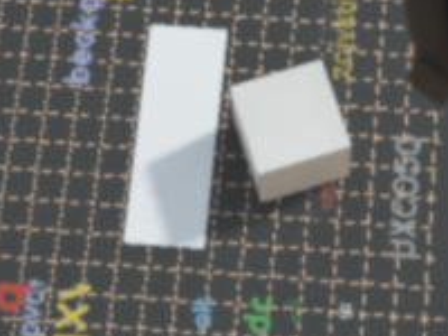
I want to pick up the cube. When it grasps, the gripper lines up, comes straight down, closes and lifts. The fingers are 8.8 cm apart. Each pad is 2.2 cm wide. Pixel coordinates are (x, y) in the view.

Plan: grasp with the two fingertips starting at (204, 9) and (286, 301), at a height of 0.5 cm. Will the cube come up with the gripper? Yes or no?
Yes
